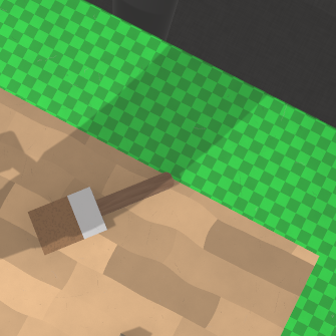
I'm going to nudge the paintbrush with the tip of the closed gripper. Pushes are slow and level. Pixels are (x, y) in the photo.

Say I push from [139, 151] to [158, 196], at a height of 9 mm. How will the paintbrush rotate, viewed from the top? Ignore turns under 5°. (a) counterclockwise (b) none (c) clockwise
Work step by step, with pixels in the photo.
In the photo, it goes mostly down.
The center of mass is at [92, 210].
The push's line passes right of the center of mass.
Pushing down, right of the center of mass, turns it clockwise.
Answer: c
